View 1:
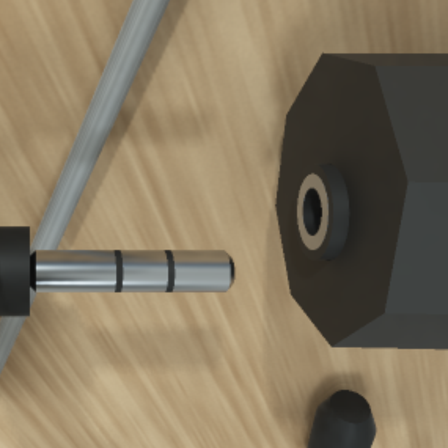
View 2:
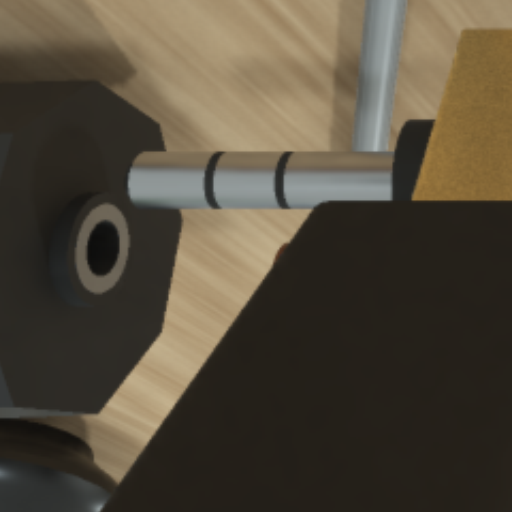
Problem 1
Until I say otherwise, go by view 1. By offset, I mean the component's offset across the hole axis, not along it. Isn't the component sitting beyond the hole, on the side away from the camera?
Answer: Yes

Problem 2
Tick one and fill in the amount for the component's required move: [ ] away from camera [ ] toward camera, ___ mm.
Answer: Toward camera, 9 mm

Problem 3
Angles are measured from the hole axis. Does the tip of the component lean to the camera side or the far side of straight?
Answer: It leans to the far side, by 2°.

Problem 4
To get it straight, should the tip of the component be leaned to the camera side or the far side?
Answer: Lean it 2° to the camera side.

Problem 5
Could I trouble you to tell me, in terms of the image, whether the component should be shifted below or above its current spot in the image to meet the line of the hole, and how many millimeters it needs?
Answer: Above, 9 mm

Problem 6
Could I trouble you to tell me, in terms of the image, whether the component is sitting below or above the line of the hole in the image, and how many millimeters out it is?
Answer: Below, 9 mm

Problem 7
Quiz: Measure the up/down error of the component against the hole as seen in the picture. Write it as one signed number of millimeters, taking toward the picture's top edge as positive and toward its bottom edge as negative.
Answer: -9 mm
